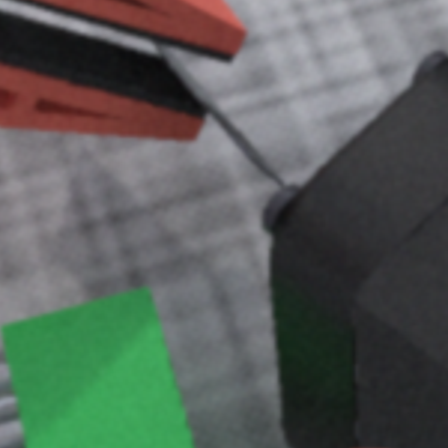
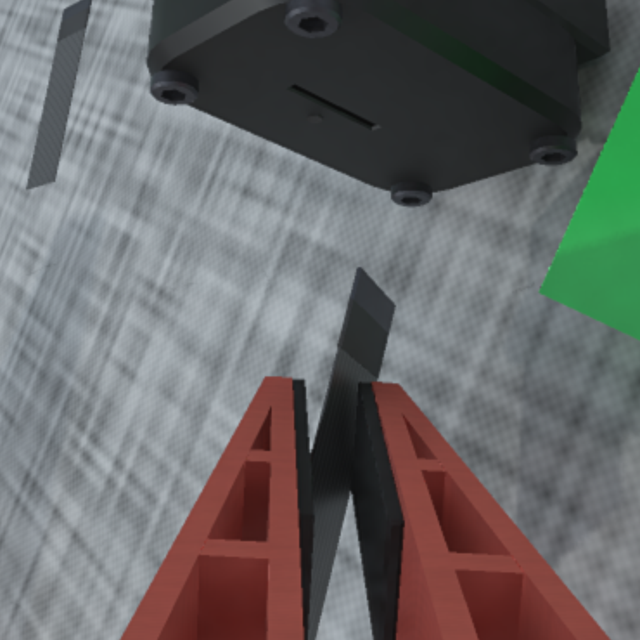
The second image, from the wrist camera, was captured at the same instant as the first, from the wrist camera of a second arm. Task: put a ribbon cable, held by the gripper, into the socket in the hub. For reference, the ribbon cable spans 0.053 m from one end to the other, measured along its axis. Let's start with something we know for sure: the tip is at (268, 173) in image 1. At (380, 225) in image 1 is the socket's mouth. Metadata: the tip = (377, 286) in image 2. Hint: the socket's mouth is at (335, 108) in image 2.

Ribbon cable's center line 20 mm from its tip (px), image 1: (176, 64)
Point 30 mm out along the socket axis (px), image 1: (195, 91)
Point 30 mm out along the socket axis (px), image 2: (327, 343)
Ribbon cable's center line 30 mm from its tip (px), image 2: (317, 530)
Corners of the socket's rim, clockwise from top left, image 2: (289, 88), (295, 85), (378, 126), (372, 129)
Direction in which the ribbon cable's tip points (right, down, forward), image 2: [0.27, -0.91, 0.32]
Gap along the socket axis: 20.4 mm
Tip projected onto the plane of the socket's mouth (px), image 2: (379, 140)
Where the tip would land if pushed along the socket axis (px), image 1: (391, 263)

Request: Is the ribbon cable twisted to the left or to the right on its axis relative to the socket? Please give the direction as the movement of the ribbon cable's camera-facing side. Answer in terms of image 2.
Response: Right

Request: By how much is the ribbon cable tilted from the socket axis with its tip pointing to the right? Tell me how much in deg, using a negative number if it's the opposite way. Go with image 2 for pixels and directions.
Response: 12.5

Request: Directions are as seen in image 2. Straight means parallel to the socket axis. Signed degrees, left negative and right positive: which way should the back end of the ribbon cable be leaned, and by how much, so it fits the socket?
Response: +12.5°

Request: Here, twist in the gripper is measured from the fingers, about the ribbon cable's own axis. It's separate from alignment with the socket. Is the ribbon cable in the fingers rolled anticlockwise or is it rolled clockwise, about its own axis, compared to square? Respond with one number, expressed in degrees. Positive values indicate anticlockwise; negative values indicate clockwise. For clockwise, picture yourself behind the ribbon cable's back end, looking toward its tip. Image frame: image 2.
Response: 24.4

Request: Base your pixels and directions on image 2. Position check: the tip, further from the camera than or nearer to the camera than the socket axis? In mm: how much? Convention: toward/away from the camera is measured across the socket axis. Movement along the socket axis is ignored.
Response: Further, 9.1 mm

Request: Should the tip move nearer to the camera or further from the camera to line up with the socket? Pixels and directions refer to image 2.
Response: Nearer

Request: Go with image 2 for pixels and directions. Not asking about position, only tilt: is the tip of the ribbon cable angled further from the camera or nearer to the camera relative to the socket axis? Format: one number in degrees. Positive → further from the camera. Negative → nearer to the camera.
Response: -1.8
